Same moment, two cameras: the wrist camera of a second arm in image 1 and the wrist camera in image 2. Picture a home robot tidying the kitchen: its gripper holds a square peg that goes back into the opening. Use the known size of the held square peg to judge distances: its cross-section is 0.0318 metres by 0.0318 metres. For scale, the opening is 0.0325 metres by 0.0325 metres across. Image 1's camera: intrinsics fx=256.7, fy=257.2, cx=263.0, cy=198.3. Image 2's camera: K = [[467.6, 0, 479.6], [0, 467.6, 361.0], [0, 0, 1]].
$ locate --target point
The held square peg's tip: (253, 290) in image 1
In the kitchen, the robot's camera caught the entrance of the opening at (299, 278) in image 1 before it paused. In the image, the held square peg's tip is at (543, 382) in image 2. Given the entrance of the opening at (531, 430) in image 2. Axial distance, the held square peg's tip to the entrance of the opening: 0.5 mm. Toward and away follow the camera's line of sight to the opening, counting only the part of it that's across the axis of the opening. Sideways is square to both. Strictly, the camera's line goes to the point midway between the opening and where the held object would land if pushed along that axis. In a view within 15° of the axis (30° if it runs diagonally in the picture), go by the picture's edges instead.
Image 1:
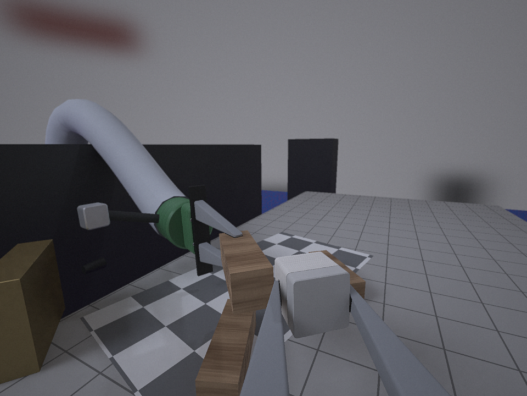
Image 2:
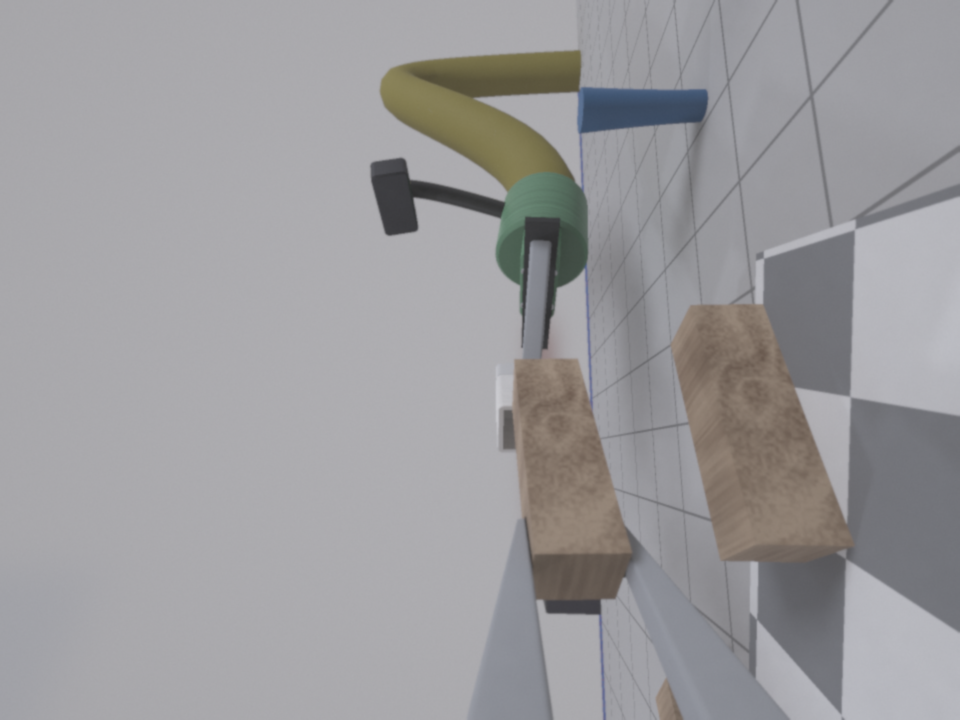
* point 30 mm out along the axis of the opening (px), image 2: (536, 472)
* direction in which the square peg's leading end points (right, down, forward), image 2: [-0.01, -0.62, 0.79]
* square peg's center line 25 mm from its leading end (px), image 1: (247, 276)
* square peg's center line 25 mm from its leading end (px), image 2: (549, 417)
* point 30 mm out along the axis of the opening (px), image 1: (286, 262)
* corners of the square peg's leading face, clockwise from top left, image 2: (514, 359), (577, 358), (570, 404), (512, 405)
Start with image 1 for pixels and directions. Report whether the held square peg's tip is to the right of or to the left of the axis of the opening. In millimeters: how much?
34.0 mm left
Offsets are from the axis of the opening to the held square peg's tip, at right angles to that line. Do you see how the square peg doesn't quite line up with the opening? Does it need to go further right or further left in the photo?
It needs to go further right.
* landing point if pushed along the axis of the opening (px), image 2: (543, 382)
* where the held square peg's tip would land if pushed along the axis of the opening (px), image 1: (253, 291)
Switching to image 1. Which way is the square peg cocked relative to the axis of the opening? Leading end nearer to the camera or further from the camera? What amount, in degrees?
0°
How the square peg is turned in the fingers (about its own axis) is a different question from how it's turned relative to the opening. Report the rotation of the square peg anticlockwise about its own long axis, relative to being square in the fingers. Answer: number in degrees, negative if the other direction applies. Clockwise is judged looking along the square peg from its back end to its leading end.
0
